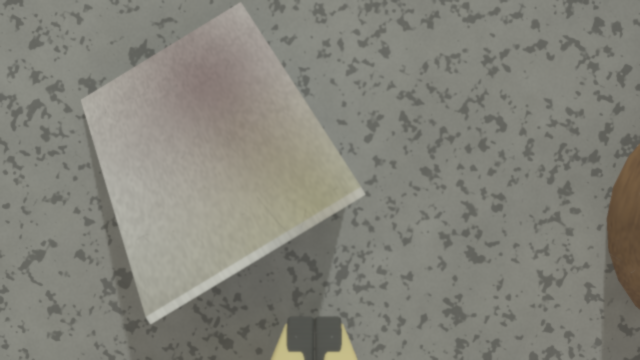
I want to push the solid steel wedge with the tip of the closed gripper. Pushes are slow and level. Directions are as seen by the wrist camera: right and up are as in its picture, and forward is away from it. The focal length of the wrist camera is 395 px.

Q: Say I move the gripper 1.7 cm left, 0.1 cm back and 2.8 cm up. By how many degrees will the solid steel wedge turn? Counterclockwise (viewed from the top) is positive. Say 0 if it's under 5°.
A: 0

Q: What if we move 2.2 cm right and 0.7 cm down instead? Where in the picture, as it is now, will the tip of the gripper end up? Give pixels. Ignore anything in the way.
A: (396, 353)
